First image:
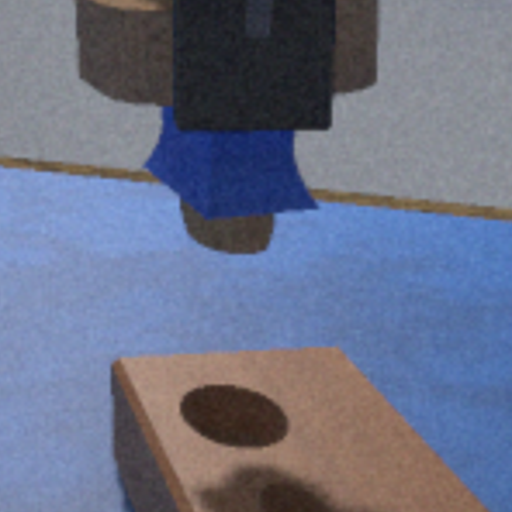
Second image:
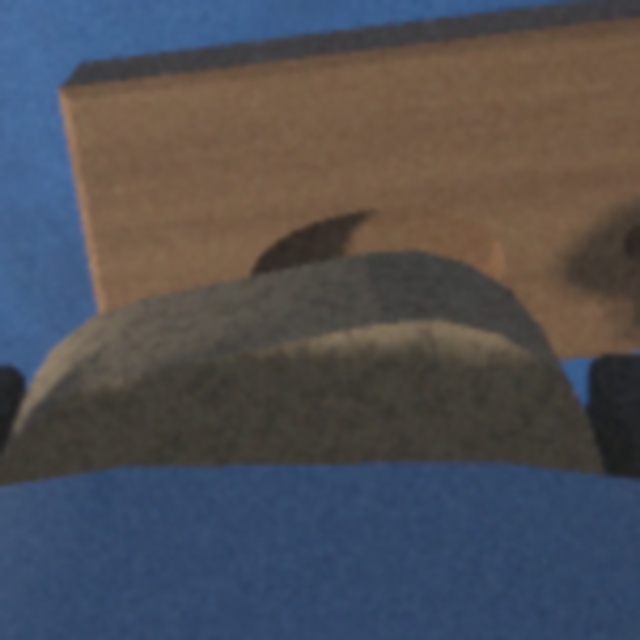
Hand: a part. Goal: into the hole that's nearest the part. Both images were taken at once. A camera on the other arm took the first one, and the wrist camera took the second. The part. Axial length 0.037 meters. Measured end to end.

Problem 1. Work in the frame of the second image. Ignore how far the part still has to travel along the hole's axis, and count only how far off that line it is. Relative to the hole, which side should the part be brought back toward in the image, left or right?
Right
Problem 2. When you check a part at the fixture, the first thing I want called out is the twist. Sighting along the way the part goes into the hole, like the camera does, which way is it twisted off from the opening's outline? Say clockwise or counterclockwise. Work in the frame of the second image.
counterclockwise
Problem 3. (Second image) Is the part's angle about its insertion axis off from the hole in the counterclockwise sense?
Yes.
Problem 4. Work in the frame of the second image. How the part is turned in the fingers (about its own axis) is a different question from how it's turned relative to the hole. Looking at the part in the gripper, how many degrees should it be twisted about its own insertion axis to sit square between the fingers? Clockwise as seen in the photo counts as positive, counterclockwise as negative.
11°
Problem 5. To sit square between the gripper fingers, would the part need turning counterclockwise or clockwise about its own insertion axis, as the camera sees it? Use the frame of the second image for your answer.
Clockwise
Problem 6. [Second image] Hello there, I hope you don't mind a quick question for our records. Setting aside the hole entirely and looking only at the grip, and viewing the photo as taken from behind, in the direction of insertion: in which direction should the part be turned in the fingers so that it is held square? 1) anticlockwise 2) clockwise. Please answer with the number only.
2
